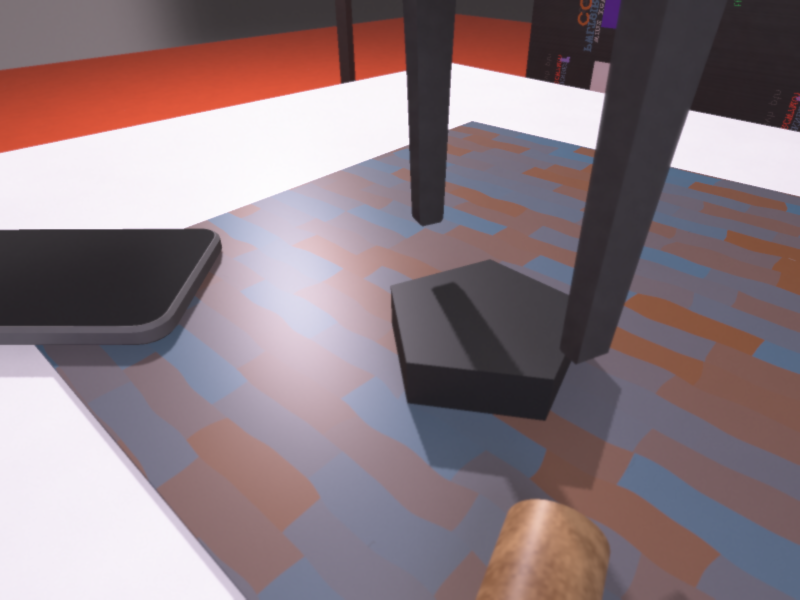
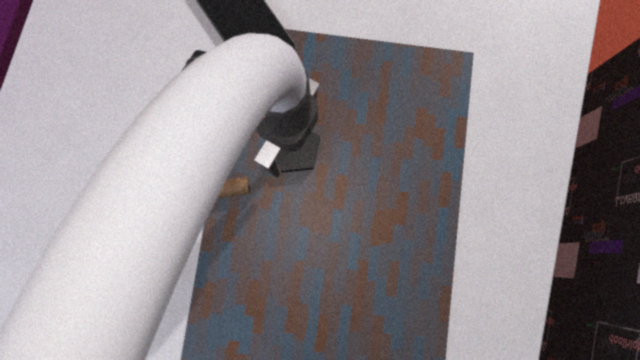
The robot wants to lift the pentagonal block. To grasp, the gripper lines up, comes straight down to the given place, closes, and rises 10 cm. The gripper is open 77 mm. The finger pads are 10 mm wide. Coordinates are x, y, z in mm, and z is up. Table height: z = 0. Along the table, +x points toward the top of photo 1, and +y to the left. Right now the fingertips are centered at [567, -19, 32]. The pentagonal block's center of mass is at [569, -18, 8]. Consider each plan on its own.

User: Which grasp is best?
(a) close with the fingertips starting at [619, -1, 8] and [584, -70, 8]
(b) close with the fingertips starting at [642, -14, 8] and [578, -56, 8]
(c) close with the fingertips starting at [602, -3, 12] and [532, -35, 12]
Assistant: (c)

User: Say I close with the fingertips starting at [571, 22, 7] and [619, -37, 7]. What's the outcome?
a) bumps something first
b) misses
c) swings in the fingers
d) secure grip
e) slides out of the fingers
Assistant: e

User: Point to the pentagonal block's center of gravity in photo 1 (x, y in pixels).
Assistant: [482, 332]

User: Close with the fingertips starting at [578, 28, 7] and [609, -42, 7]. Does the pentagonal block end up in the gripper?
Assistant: Yes

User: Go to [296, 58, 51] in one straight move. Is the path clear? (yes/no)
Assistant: yes

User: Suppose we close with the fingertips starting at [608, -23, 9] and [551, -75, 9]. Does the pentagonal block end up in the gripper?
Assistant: No.

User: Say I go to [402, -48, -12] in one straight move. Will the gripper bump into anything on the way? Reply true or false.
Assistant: true

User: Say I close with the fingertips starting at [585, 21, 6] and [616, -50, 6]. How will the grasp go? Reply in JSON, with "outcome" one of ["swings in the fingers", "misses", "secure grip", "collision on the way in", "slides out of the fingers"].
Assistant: {"outcome": "slides out of the fingers"}

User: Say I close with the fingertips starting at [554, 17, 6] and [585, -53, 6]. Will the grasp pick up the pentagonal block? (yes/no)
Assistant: yes

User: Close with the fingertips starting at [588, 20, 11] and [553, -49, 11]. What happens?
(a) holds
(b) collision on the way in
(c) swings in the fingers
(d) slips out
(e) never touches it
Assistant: a
